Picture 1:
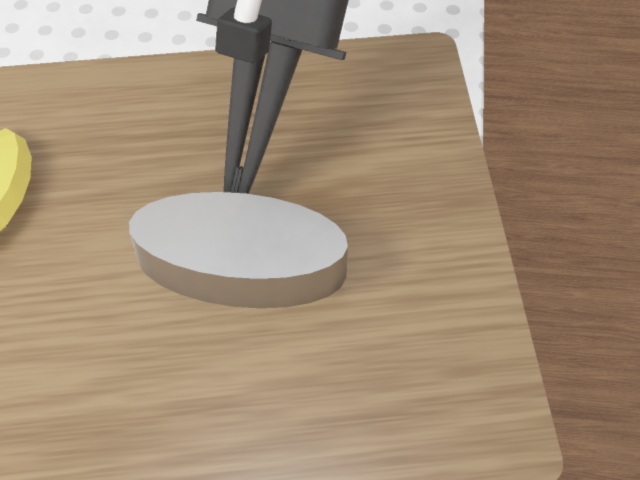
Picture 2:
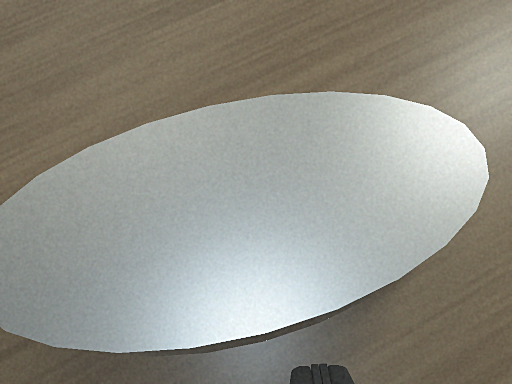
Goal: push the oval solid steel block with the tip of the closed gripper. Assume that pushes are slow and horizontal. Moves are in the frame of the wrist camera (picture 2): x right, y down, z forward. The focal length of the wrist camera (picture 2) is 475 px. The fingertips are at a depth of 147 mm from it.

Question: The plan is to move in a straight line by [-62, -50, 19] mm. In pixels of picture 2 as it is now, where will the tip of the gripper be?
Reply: [133, 211]

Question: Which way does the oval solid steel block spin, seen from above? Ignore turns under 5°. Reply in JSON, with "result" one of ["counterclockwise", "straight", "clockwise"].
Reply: {"result": "clockwise"}

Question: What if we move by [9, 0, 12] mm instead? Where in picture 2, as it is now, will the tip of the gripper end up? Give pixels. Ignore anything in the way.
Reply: [341, 361]

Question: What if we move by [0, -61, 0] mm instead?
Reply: [318, 179]

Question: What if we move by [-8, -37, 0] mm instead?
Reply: [293, 257]
